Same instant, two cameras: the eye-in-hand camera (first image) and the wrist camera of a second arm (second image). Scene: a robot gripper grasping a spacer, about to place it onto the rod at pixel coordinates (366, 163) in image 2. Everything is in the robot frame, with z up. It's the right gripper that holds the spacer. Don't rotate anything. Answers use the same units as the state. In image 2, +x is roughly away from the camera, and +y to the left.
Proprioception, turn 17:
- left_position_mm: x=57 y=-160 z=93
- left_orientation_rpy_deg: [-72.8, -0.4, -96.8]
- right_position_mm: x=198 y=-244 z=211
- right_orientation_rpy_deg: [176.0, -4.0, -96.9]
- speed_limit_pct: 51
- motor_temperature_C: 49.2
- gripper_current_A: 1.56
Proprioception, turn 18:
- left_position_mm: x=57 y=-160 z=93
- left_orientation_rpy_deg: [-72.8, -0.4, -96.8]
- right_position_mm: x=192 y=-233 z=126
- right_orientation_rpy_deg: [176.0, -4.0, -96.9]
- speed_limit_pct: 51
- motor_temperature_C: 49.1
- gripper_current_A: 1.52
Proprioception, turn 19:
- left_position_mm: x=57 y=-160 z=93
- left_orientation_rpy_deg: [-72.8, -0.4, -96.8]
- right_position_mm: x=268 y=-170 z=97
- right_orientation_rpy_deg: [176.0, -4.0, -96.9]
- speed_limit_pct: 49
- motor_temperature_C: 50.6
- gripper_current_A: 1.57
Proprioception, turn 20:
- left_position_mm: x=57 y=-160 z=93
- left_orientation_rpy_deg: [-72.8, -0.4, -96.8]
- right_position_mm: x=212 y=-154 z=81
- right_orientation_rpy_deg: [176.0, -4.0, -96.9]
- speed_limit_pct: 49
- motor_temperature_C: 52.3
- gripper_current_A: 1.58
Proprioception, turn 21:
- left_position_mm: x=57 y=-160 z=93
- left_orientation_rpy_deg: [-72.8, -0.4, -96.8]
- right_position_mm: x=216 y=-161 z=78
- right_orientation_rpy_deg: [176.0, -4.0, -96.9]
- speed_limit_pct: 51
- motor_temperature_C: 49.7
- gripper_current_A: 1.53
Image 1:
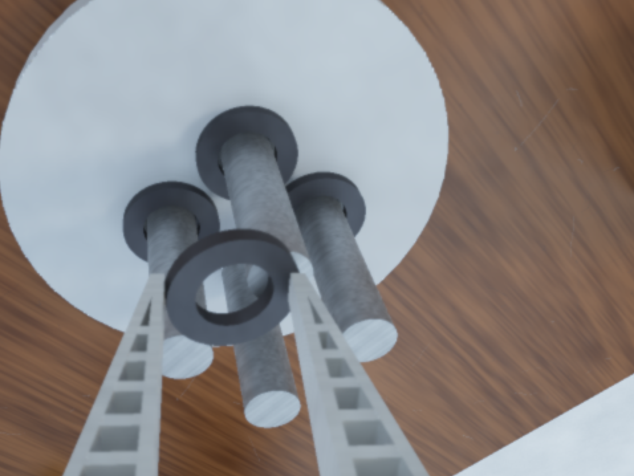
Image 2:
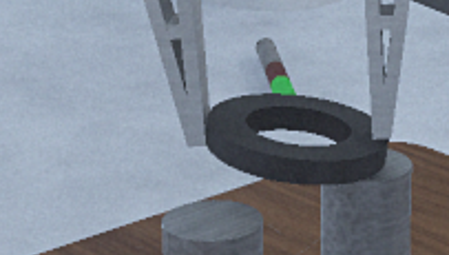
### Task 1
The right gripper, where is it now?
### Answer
x=216 y=-161 z=78
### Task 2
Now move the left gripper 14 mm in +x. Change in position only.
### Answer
x=14 y=0 z=0
